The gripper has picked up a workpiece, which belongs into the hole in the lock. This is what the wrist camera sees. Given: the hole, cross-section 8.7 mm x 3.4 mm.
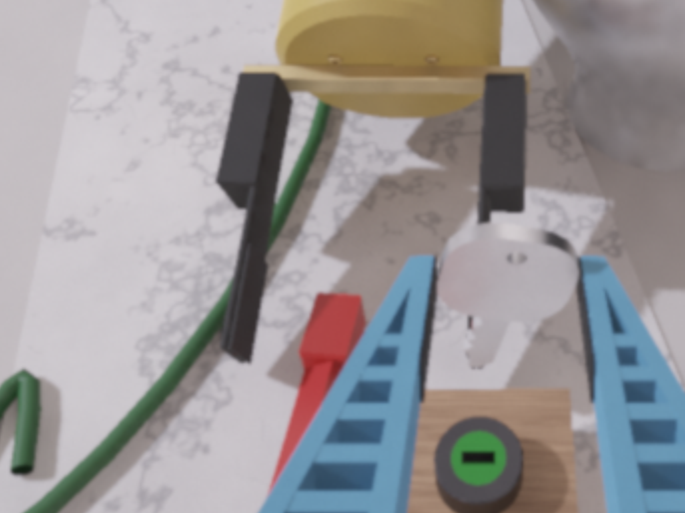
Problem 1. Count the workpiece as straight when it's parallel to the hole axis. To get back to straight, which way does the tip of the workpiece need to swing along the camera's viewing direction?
Toward the camera
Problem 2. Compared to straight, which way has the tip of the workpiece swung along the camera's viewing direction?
Away from the camera
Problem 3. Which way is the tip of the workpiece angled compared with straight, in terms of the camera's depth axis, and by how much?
Away from the camera, 2°
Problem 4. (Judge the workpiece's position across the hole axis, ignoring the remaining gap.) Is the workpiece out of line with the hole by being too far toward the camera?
No
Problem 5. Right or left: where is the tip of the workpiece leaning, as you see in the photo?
left
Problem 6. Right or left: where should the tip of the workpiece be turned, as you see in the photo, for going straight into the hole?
right
